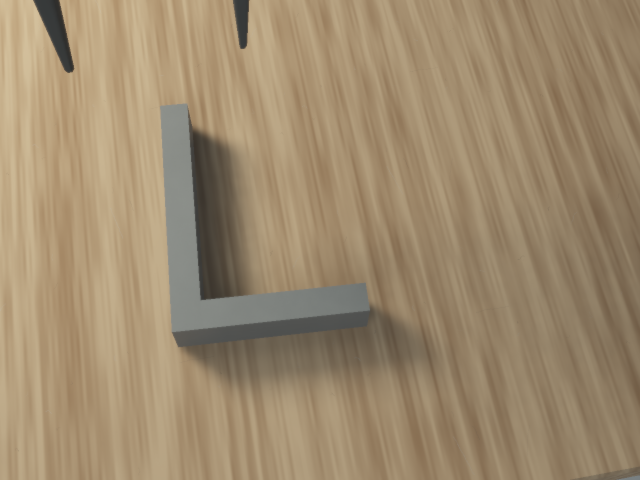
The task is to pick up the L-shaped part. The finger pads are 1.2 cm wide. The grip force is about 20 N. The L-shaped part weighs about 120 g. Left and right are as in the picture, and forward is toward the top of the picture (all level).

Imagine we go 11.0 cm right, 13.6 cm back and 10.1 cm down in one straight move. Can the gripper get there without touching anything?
No.
